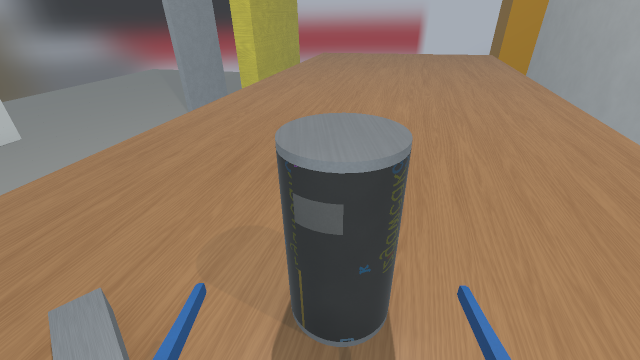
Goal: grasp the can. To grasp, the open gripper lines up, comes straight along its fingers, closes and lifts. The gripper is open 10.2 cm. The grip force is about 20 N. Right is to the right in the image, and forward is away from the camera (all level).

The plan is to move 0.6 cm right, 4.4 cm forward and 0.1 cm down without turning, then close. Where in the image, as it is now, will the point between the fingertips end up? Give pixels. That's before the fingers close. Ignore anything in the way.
[339, 222]

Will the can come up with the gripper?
Yes.

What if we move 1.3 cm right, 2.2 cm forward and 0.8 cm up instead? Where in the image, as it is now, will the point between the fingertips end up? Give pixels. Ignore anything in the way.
[358, 237]

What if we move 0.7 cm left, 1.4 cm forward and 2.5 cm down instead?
[314, 301]
